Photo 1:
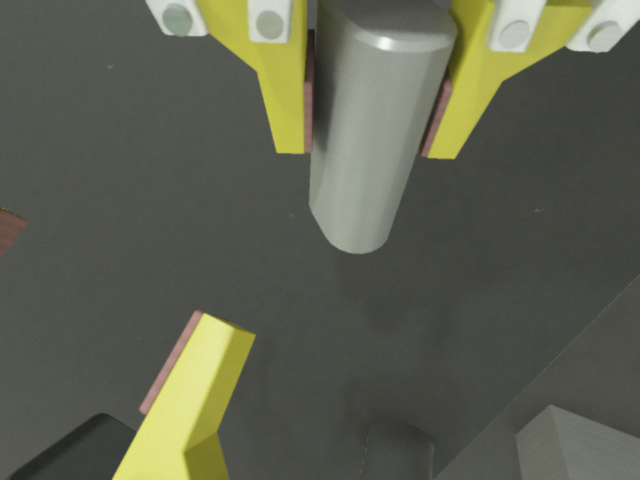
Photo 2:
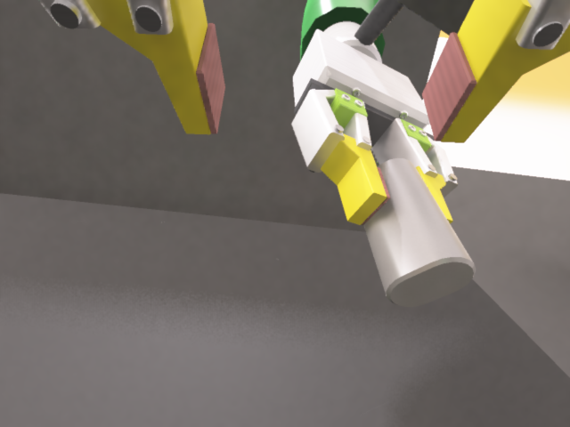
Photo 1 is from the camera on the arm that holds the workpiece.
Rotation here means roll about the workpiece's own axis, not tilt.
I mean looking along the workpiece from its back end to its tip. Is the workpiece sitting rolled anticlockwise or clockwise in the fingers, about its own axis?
Anticlockwise
